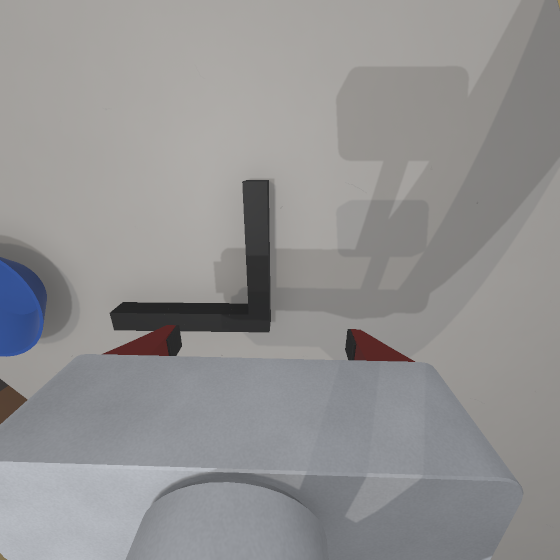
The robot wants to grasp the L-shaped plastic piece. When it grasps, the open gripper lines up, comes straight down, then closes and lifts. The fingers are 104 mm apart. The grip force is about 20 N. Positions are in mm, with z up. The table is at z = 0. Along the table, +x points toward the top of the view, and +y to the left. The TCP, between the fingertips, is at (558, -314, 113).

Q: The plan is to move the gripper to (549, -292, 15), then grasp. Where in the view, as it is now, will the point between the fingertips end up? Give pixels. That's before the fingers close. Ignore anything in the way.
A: (248, 287)

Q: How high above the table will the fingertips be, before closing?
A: 15 mm

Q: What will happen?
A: It's held firmly, and lifts cleanly.

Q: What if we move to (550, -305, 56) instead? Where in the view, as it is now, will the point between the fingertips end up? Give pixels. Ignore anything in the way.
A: (258, 305)

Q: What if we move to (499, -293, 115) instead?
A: (234, 409)

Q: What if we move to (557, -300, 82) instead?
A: (247, 313)

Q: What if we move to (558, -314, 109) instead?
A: (263, 333)

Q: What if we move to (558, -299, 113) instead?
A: (239, 337)

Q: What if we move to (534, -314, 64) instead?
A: (268, 328)

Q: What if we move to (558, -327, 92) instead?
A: (283, 320)

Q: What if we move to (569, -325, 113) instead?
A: (280, 322)
